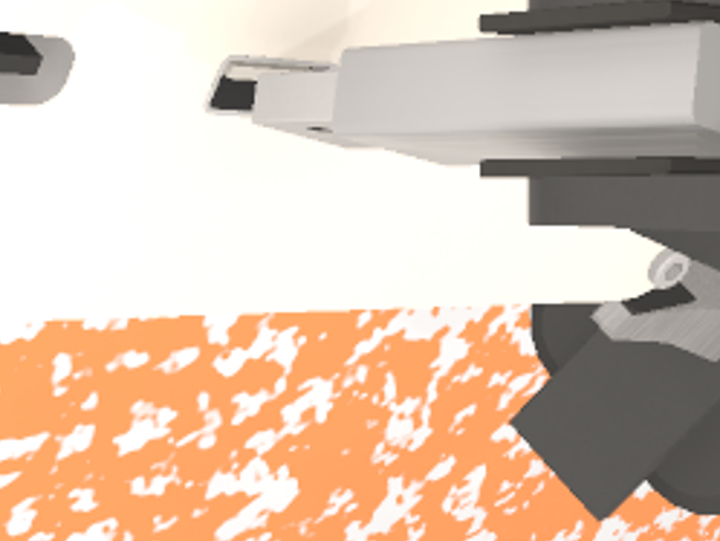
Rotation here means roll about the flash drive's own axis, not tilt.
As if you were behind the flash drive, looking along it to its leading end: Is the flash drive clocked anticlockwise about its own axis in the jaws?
No
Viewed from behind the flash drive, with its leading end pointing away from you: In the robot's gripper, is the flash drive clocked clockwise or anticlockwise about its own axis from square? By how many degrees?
Clockwise, 10°
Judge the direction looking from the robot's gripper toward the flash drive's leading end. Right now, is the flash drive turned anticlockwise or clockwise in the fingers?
Clockwise
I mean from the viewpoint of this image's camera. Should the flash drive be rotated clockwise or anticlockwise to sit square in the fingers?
Anticlockwise
